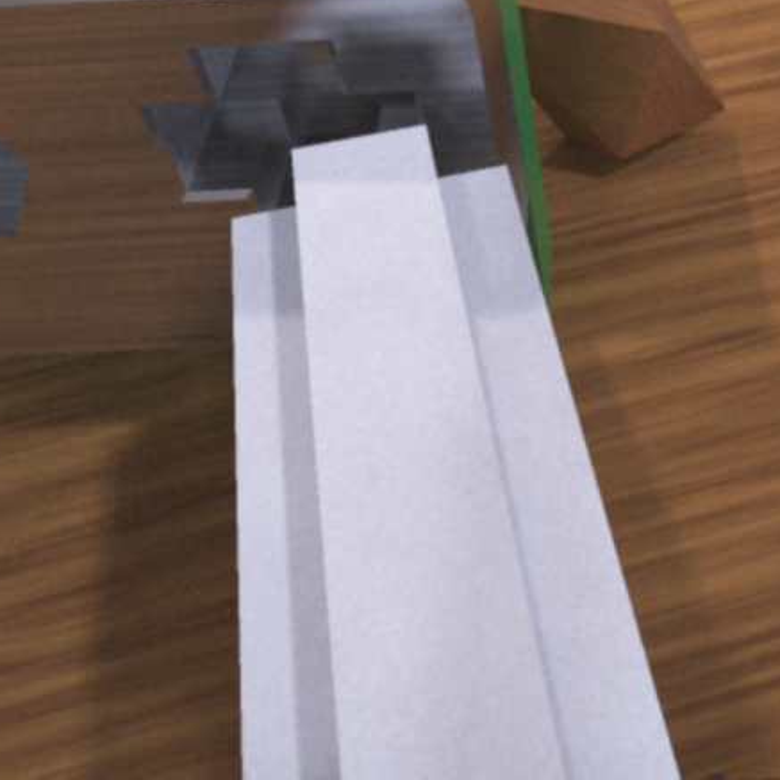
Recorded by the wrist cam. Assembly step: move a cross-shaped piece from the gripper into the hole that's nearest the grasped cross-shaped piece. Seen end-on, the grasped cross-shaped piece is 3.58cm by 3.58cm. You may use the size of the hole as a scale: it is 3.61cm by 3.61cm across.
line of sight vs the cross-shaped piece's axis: 45°
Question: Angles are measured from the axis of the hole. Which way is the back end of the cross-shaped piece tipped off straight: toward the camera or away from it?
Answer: The back end is tipped toward the camera.
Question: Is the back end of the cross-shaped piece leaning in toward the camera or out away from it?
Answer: toward
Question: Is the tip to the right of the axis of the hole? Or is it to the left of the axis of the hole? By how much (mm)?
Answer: 14 mm right
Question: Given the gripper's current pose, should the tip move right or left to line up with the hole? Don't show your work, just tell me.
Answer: left
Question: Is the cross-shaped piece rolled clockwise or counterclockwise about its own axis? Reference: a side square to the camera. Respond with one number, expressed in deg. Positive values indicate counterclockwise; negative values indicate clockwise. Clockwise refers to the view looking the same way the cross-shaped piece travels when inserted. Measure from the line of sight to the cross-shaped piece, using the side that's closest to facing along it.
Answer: +3
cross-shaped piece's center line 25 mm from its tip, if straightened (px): [355, 384]
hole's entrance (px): [294, 148]
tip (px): [381, 229]
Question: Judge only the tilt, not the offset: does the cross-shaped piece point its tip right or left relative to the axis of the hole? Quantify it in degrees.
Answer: 12° left
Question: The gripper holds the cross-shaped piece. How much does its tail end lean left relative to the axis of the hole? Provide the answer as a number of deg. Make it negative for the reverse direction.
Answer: -12
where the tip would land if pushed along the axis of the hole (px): [391, 171]
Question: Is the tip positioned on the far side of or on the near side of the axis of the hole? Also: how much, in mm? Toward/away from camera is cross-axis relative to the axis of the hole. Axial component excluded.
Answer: 1 mm to the far side
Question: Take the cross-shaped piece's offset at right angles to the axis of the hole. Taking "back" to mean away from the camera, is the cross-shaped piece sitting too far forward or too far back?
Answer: too far back
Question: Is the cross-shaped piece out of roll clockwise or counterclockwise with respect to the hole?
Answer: clockwise
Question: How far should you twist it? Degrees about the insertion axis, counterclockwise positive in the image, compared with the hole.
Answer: +2
